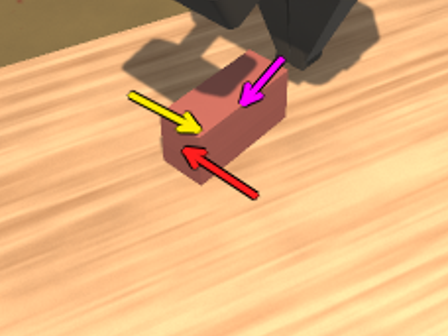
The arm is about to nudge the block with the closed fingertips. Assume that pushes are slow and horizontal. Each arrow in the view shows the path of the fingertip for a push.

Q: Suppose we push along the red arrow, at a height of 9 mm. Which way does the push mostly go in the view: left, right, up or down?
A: left

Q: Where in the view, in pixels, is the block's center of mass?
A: (226, 115)

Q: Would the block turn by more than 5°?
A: Yes
